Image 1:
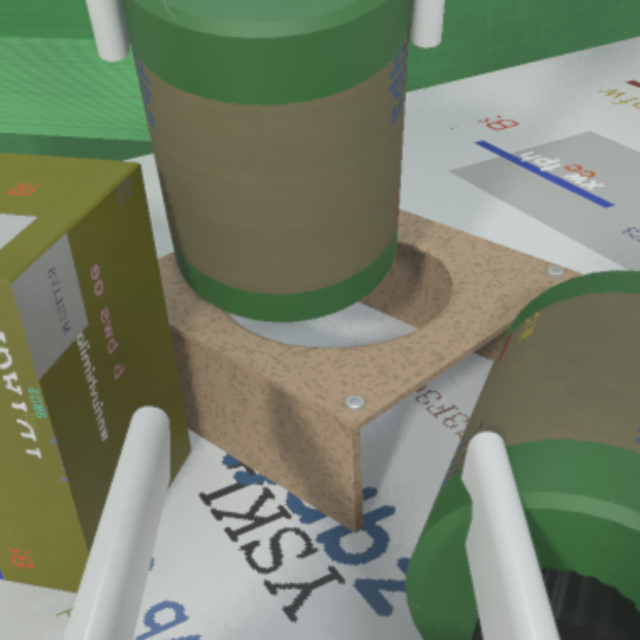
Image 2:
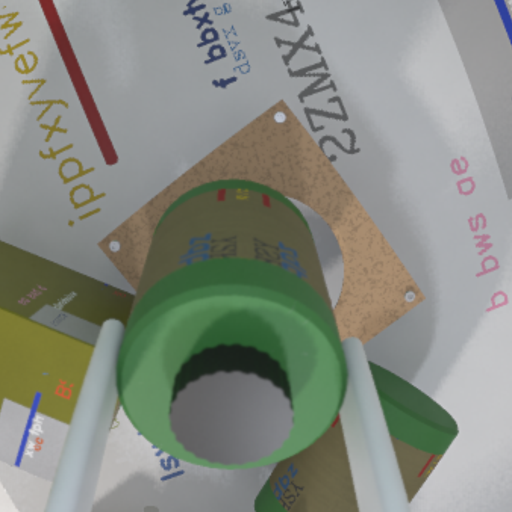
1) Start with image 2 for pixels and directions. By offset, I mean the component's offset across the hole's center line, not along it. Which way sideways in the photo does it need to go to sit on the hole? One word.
right
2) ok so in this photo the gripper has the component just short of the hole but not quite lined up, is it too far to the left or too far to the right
too far to the left
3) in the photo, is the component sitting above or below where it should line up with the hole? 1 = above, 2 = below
1
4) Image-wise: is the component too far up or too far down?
Too far up
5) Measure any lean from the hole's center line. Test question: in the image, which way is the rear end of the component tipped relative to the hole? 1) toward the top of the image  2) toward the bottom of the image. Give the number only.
2
